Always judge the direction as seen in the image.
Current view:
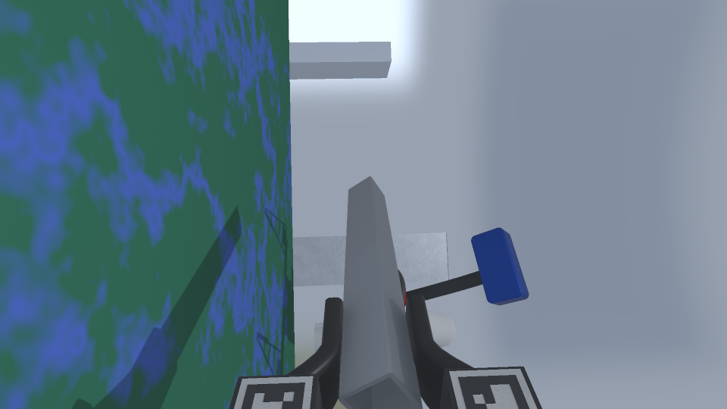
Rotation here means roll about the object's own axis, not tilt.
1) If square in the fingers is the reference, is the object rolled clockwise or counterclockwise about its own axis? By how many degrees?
counterclockwise, 32 deg
